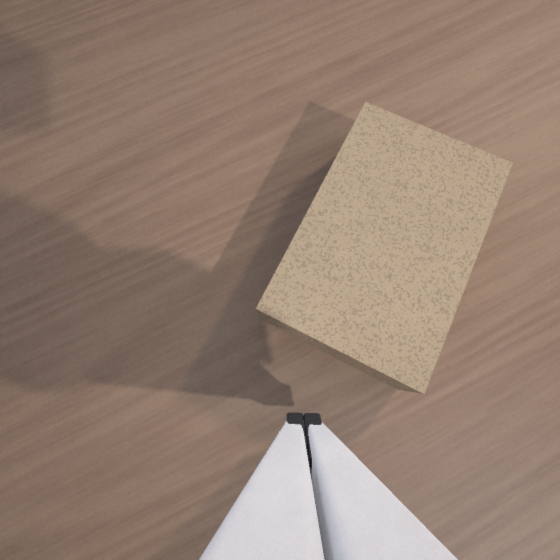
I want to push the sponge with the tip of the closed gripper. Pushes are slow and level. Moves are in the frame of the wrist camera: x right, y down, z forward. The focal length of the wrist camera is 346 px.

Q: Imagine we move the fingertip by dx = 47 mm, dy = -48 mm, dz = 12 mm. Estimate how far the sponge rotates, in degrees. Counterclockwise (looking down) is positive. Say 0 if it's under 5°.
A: 21
